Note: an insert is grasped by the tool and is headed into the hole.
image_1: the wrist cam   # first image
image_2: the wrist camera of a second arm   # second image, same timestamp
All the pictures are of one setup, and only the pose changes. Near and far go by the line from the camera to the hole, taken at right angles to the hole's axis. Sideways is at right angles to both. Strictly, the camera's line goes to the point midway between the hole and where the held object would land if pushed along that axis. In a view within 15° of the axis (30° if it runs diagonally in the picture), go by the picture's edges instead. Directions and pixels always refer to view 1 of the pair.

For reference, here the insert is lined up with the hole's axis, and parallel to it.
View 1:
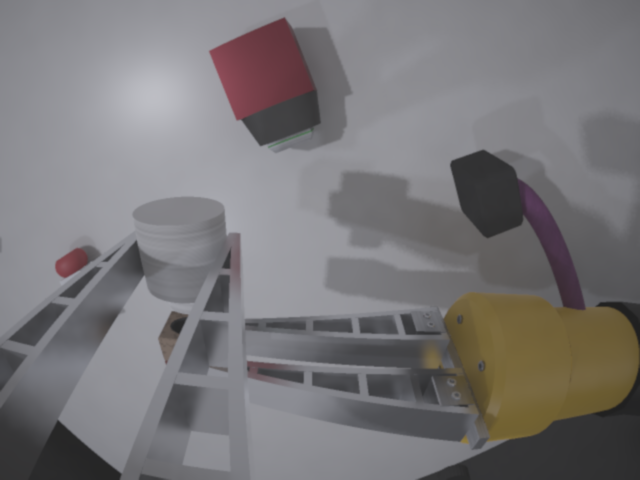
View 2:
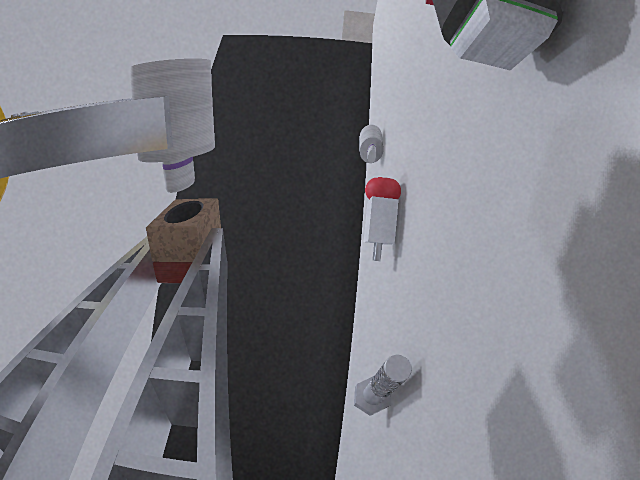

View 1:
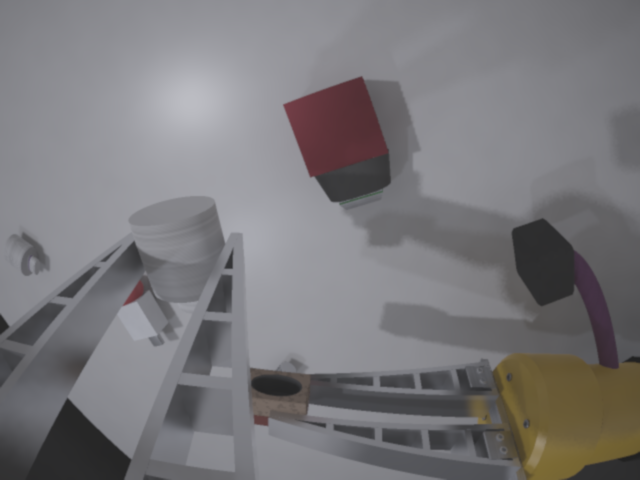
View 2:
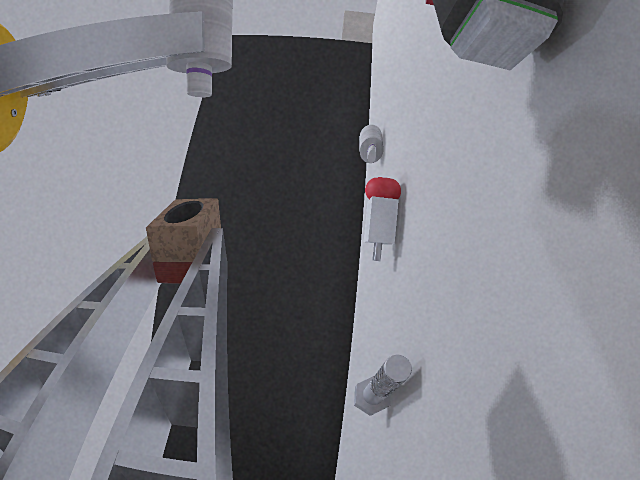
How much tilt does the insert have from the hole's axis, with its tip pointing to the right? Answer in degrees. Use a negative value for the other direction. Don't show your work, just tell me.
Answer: 9

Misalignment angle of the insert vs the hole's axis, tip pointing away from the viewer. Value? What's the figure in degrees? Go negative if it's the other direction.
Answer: -3

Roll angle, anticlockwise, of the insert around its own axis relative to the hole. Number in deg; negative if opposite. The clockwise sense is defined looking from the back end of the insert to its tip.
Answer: -1
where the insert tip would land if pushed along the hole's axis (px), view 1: (214,375)
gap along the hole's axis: 44 mm

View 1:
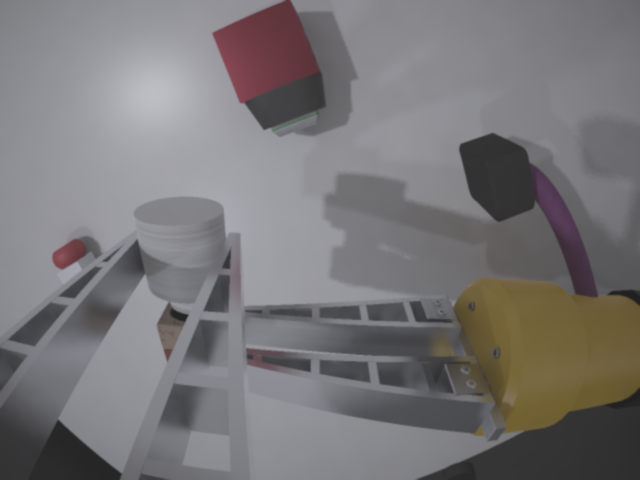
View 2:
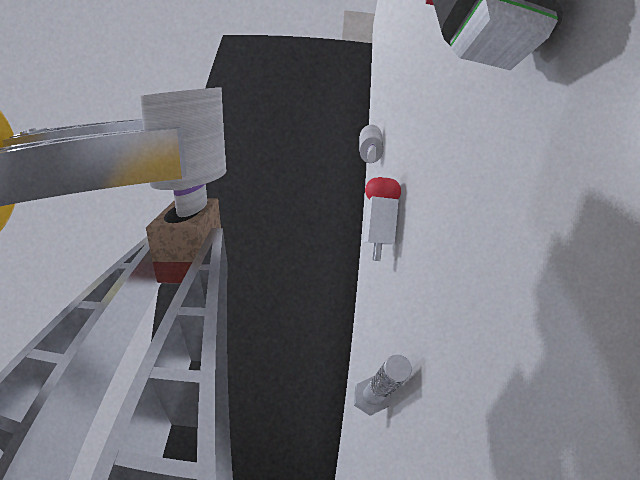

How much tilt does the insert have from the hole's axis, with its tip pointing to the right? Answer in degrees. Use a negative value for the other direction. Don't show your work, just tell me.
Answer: 0

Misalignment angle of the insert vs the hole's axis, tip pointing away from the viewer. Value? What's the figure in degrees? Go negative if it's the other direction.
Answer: 0

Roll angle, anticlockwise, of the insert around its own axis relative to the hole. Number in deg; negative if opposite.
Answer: -8
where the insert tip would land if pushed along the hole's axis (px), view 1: (192,308)
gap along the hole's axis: 0 mm

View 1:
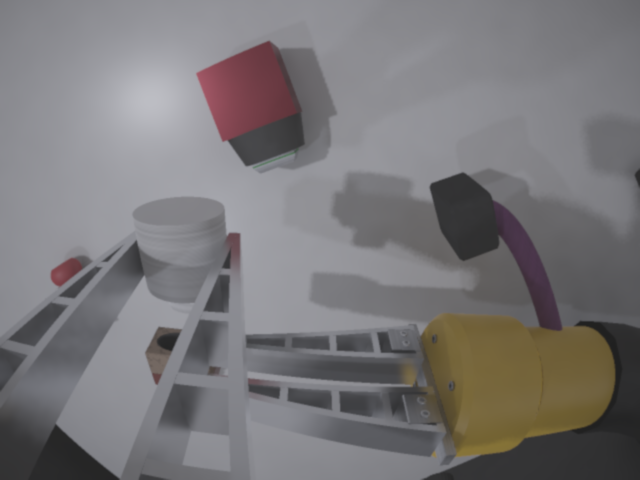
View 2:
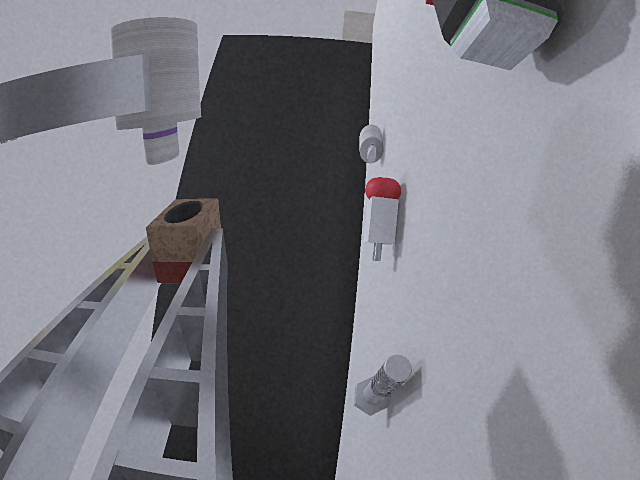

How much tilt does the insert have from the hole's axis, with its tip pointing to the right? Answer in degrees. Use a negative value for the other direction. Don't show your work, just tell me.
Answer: 1

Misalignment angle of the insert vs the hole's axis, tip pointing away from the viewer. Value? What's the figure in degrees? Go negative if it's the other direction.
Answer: 0

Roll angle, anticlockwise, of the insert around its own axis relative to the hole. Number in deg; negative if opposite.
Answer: 0
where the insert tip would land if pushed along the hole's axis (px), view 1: (199,346)
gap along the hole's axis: 23 mm

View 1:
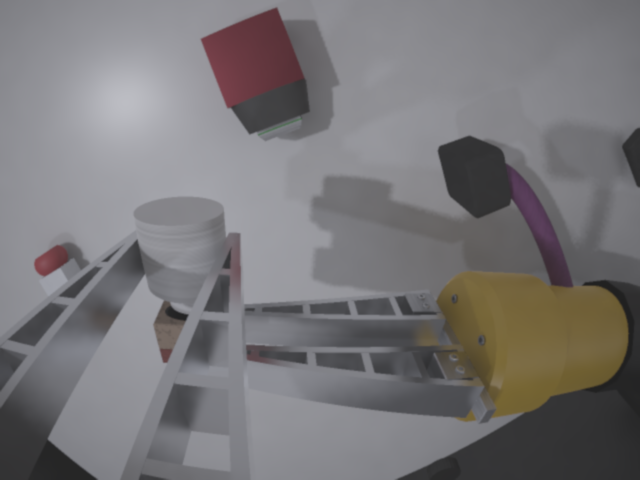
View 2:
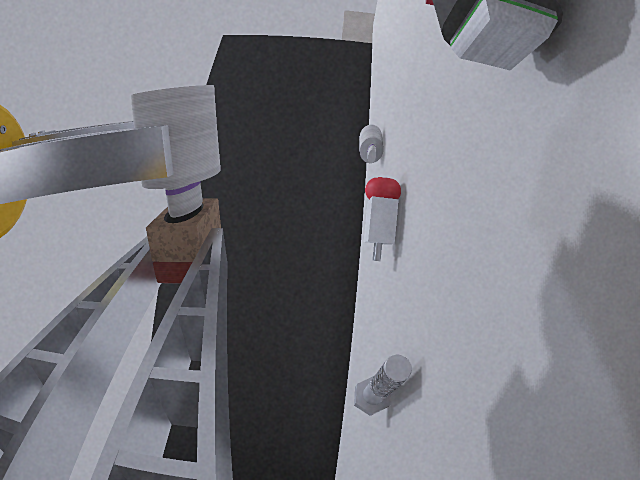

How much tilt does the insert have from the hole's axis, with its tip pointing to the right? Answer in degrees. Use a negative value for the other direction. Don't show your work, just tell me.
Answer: 2

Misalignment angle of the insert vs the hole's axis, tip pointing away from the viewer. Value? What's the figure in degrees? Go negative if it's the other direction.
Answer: 1

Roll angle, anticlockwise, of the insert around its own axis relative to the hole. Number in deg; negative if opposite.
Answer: -11
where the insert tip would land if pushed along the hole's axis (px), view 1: (193,309)
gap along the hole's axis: 1 mm

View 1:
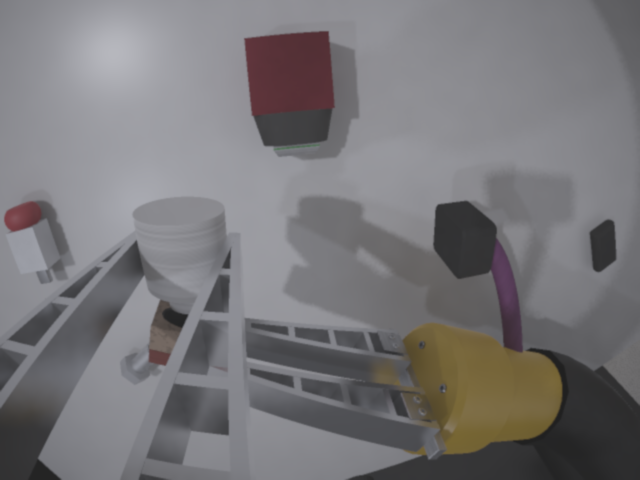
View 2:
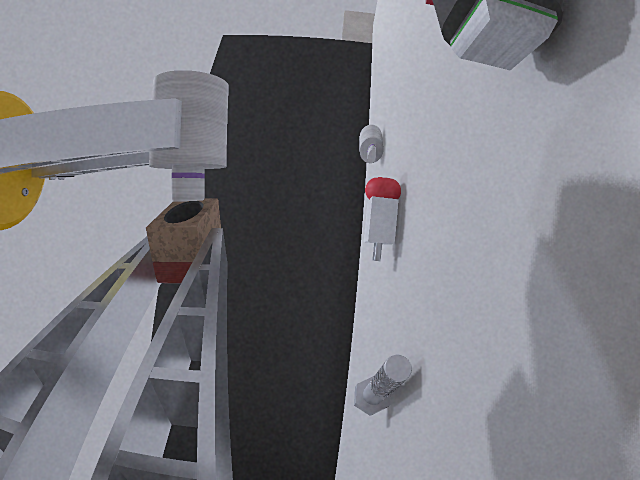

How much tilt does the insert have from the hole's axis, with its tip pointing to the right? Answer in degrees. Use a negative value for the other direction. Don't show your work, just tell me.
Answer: 17

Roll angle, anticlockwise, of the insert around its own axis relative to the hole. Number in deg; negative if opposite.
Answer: -7
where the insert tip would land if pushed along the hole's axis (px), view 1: (191,315)
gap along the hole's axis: 4 mm
